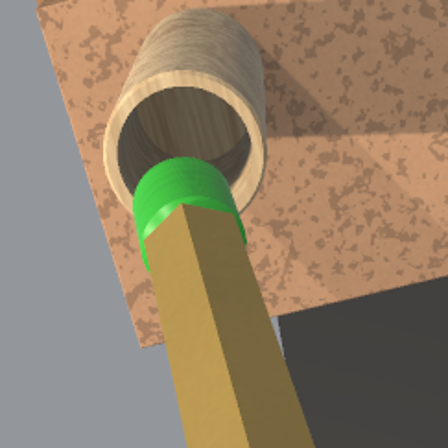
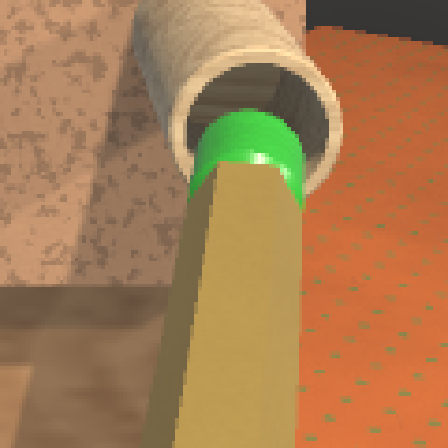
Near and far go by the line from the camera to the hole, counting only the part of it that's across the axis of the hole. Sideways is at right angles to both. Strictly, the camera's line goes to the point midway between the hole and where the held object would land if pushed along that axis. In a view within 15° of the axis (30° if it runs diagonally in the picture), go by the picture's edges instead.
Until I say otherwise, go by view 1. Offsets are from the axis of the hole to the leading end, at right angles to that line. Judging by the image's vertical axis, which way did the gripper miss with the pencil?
Down
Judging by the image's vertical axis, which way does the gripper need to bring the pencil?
Up
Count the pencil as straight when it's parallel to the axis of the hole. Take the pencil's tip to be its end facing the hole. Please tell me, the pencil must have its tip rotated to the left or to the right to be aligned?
To the right.
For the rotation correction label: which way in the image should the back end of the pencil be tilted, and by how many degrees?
Left, 9°
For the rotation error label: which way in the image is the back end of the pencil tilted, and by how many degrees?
Right, 9°
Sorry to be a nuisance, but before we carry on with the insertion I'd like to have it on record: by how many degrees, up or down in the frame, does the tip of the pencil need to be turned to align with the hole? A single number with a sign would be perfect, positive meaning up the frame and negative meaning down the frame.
-9°
